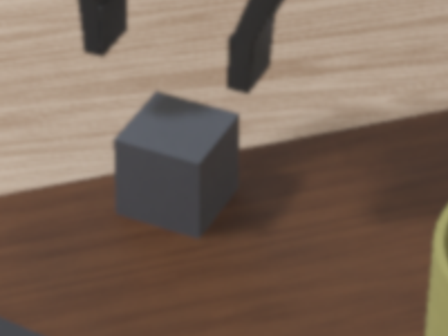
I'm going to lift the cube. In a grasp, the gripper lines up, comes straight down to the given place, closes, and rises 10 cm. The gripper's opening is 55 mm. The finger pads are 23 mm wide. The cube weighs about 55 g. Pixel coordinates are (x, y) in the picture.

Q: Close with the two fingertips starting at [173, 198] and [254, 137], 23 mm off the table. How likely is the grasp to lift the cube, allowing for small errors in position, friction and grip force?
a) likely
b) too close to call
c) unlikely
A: a
